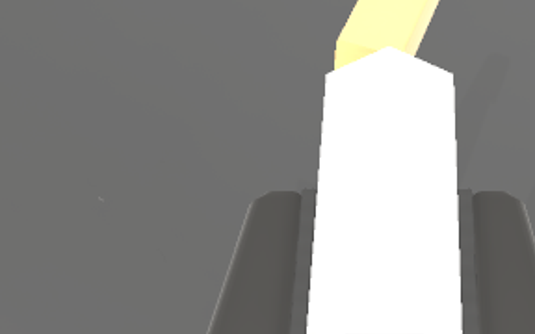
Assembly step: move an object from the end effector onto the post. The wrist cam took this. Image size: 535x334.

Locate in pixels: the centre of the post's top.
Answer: (365, 72)
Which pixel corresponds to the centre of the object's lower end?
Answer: (390, 99)
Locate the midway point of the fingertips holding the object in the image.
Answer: (387, 204)
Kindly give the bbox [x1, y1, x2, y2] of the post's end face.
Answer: [332, 38, 400, 104]
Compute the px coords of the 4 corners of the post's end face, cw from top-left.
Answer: (336, 38), (400, 56), (393, 104), (332, 87)
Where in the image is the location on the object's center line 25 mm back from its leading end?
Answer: (386, 308)
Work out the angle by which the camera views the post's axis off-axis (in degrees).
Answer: 43.9 deg
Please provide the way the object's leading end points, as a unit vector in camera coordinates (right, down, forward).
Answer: [0.00, -0.71, 0.71]
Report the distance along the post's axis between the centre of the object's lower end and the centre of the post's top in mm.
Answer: 2.9 mm
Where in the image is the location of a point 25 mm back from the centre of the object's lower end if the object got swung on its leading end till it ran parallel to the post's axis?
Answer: (301, 297)
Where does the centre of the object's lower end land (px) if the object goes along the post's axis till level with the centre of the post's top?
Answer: (398, 80)
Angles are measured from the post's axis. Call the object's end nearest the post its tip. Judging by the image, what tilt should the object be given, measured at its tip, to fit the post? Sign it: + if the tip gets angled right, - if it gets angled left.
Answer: 15.1°
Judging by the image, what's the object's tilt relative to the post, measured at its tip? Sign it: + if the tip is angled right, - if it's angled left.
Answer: -15.1°
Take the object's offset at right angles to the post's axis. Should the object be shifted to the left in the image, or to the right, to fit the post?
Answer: It should be shifted to the left.
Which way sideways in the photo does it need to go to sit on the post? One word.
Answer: left
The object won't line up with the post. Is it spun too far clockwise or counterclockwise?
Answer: It's spun 6.8° too far counterclockwise.
